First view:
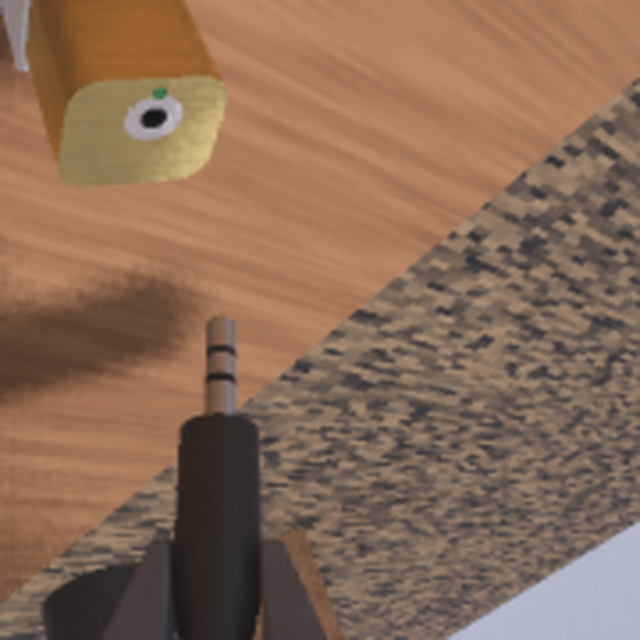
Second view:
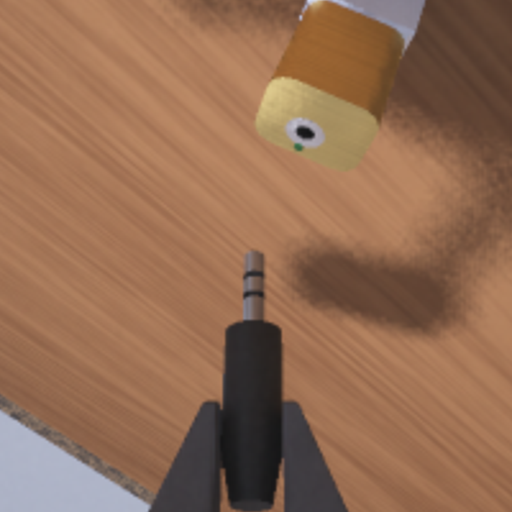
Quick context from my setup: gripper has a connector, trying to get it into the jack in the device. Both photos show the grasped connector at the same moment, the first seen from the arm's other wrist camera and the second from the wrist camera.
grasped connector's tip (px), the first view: [221, 321]
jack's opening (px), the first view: [153, 118]
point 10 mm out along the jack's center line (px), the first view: [173, 169]
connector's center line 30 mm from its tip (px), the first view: [217, 588]
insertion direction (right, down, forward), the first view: [-0.32, -0.69, 0.66]
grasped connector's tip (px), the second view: [254, 253]
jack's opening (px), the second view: [305, 132]
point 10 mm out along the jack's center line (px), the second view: [290, 169]
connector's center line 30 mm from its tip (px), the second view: [252, 443]
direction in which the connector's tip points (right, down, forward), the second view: [0.01, -0.72, 0.70]
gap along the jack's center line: 32 mm
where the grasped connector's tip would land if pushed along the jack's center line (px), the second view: [309, 122]
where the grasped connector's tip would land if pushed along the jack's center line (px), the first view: [150, 135]
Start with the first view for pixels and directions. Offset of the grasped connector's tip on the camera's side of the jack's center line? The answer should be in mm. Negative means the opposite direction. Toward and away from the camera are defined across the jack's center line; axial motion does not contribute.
-3
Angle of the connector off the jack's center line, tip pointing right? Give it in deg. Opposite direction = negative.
19
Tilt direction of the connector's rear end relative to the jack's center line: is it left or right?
left
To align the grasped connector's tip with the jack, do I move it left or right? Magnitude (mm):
right, 1 mm
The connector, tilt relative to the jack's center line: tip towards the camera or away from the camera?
away
